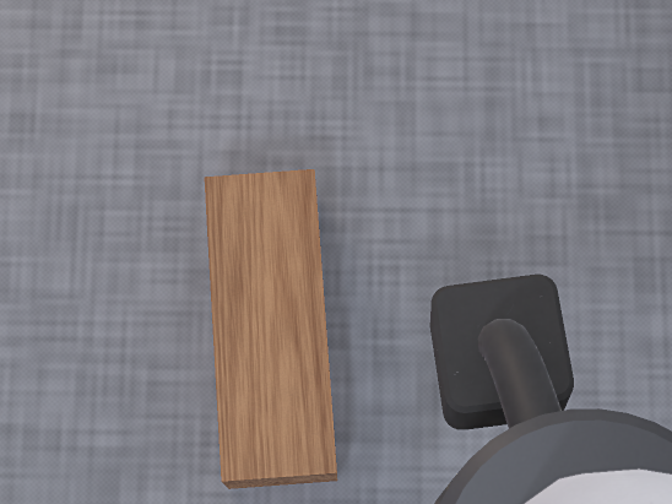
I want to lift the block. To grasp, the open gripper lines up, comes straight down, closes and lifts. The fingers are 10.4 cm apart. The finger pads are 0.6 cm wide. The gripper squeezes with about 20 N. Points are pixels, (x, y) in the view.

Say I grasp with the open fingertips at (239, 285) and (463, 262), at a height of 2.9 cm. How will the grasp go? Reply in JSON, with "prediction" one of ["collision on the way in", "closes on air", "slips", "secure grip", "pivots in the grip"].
{"prediction": "collision on the way in"}
